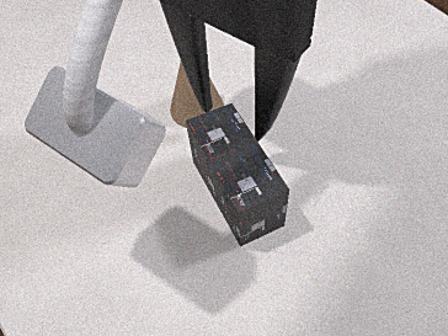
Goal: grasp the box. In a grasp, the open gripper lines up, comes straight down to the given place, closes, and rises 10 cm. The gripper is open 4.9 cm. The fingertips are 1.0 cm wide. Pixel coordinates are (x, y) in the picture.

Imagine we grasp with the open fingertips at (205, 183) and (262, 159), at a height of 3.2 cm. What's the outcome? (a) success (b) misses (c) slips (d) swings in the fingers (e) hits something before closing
a
